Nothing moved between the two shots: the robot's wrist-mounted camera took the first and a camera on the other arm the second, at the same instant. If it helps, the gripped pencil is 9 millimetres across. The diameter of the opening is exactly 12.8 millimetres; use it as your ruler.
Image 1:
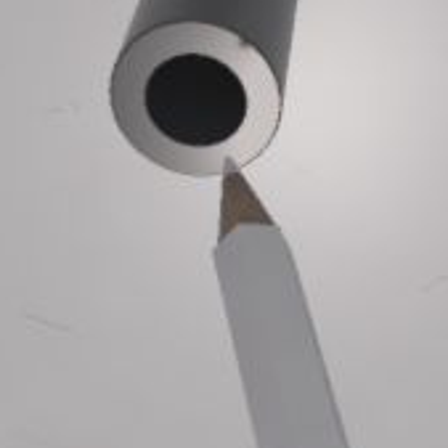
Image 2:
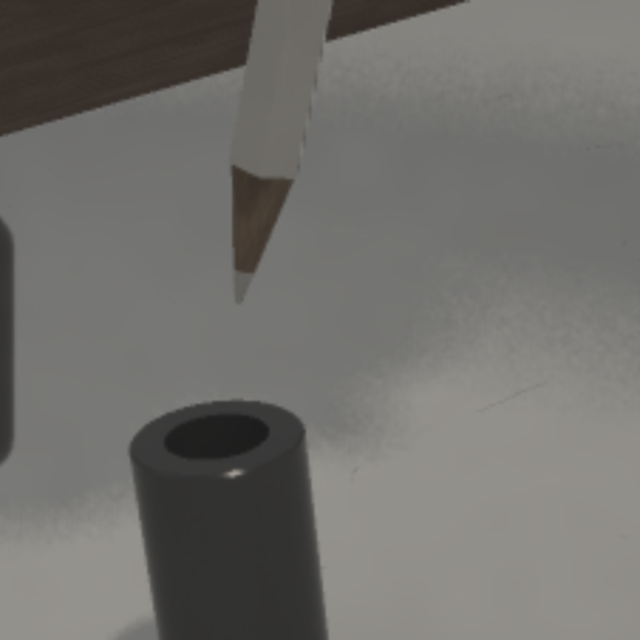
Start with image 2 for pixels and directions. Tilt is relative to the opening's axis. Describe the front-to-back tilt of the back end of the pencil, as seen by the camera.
Leaning toward the camera

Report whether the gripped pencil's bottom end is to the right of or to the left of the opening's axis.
Right

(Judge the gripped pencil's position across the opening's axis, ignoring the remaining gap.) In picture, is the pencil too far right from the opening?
Yes

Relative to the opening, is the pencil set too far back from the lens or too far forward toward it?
Too far back from the lens, 3 mm.

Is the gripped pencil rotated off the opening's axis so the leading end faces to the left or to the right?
Left

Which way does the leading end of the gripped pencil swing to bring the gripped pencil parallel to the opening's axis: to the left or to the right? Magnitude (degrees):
Right, 17°
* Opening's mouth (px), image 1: (196, 101)
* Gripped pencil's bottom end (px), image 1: (227, 158)
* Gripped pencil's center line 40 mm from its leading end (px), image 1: (292, 404)
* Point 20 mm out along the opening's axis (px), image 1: (176, 176)
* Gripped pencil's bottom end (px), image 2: (238, 302)
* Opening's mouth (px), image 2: (216, 436)
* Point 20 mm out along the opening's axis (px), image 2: (195, 279)
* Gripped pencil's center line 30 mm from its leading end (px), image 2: (285, 52)
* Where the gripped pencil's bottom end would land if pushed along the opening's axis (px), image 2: (253, 422)
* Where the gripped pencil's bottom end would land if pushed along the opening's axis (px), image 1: (239, 102)

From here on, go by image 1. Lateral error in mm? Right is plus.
5 mm

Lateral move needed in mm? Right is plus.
-5 mm
